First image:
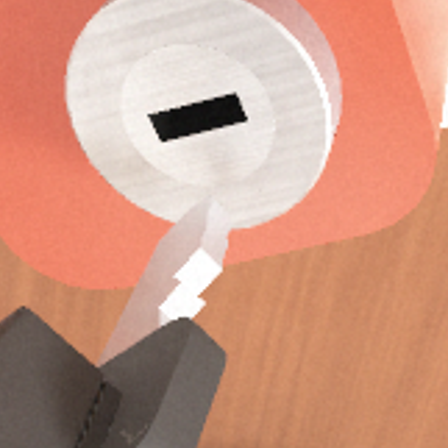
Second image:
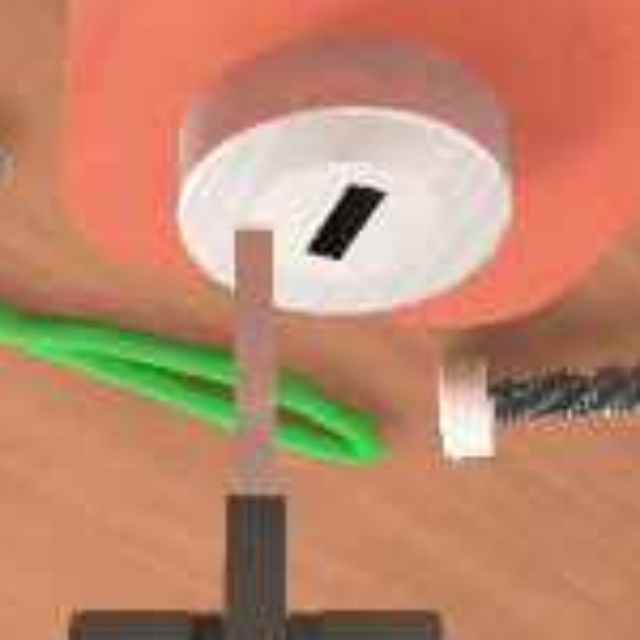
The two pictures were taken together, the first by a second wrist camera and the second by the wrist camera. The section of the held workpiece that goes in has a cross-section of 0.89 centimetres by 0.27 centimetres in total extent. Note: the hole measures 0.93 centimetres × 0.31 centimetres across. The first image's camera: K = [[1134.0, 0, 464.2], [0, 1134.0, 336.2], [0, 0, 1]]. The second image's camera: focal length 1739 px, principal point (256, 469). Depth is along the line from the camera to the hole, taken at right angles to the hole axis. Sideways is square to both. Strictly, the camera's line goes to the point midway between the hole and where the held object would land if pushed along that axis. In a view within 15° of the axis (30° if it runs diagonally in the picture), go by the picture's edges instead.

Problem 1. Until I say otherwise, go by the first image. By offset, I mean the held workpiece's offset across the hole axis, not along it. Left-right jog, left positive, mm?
4.9 mm
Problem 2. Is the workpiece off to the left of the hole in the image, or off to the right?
It's off to the right.
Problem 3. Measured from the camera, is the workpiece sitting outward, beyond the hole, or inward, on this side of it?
Outward
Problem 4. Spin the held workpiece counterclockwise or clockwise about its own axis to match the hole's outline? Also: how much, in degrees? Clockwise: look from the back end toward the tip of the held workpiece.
21° clockwise
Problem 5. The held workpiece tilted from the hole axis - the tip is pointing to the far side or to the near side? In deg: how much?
0°
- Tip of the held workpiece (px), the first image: (209, 211)
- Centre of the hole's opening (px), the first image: (198, 117)
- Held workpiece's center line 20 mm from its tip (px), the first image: (154, 331)
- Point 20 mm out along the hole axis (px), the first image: (140, 223)
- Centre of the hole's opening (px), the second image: (345, 222)
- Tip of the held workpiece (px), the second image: (254, 234)
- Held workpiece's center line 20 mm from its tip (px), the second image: (255, 470)
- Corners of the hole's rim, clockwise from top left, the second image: (350, 182), (388, 191), (339, 260), (303, 252)
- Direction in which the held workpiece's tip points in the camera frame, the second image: [0.00, -0.87, 0.49]
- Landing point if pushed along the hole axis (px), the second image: (254, 190)
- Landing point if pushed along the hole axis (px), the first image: (218, 191)
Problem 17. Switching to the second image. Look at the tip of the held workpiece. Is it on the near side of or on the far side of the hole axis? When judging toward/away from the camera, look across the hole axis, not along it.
Near side
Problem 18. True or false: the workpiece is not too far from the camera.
True
